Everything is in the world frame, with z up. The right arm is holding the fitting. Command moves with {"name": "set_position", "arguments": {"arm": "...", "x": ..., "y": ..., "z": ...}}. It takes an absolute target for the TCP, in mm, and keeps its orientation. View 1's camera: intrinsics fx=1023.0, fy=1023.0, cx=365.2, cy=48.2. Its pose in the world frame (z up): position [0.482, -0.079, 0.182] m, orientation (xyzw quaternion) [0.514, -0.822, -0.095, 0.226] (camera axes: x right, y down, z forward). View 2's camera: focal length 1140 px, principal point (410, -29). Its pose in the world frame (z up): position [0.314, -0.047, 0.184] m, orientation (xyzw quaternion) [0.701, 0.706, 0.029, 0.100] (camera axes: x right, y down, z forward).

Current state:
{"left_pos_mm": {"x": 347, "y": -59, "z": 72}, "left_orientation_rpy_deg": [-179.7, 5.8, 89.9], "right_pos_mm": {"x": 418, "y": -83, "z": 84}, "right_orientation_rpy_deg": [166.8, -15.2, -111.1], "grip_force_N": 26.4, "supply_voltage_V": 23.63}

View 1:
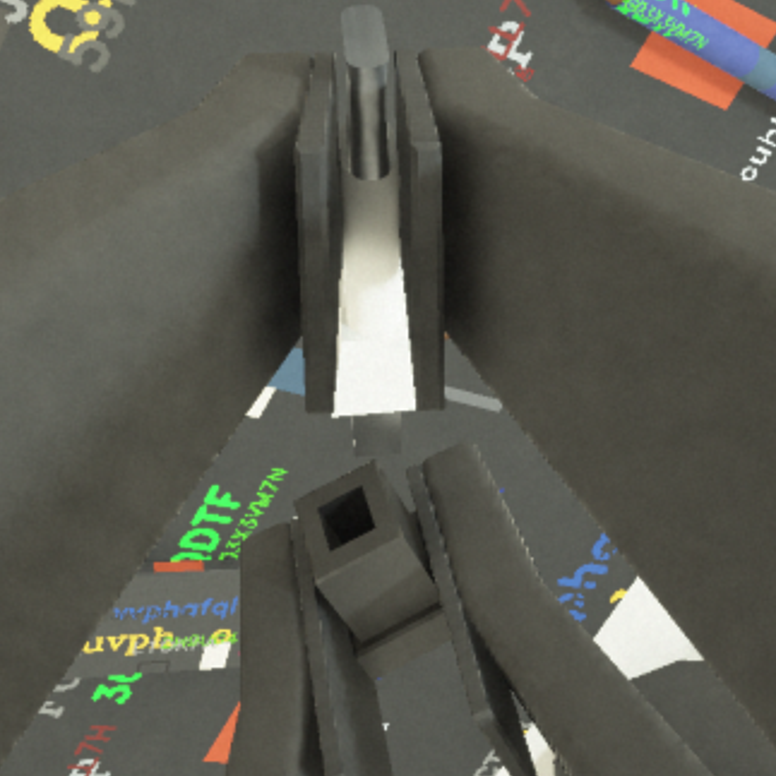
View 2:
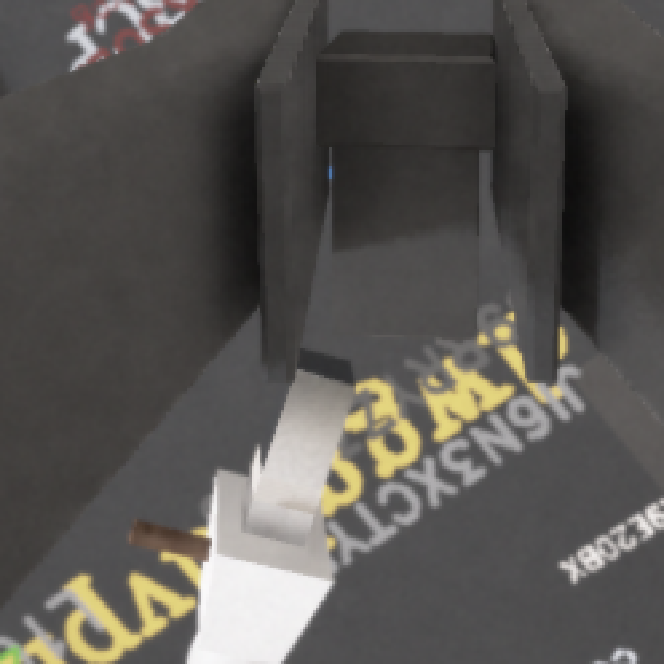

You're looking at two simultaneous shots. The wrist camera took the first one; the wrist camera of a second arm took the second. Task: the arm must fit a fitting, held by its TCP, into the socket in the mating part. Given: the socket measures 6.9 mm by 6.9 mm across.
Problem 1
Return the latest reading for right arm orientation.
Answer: [166.8, -15.2, -111.1]

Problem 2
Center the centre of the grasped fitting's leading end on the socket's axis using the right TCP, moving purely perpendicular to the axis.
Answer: {"name": "set_position", "arguments": {"arm": "right", "x": 418, "y": -74, "z": 88}}
